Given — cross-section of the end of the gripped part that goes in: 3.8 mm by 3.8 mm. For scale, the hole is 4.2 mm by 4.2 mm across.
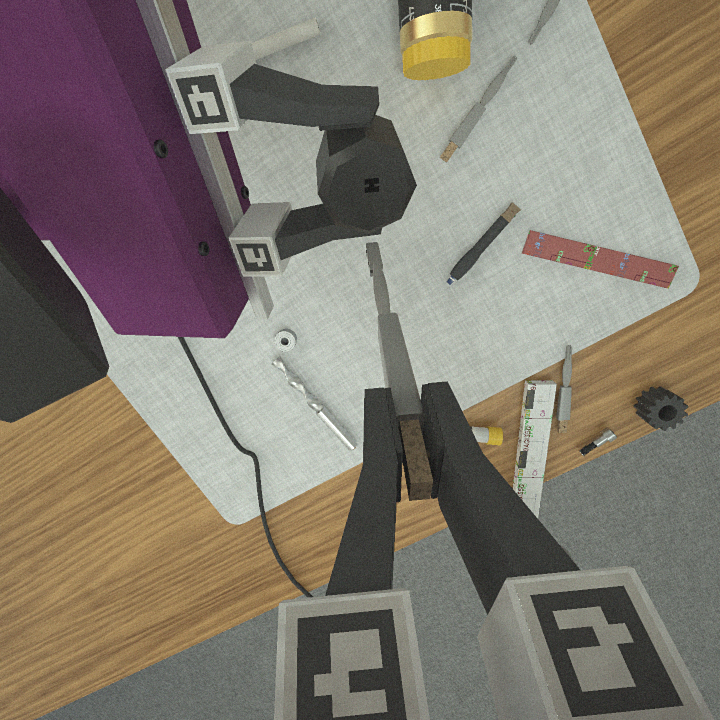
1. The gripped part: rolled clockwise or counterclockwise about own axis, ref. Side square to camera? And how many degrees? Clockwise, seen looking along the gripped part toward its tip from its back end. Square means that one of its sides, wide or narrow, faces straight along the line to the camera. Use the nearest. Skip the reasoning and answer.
9 degrees clockwise

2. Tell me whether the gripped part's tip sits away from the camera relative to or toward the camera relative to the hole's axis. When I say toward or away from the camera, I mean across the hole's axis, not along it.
away

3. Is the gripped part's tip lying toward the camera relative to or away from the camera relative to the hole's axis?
away

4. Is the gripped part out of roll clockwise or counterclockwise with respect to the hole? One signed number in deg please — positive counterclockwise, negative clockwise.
0

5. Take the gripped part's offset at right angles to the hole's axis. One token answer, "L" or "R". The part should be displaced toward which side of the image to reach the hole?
R

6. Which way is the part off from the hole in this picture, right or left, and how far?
Left, 4.0 mm

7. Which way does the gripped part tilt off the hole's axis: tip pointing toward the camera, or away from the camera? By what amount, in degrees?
0 degrees

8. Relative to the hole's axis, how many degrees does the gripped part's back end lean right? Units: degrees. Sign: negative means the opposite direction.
0
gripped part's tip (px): [371, 245]
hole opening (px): [371, 185]
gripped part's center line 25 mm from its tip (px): [381, 293]
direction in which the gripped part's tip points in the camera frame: [-0.07, -0.72, 0.69]
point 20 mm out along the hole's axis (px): [380, 220]
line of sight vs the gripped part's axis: 33 degrees
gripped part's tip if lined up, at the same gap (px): [372, 187]
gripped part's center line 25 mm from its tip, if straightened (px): [381, 294]
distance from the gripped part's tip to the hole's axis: 19.1 mm
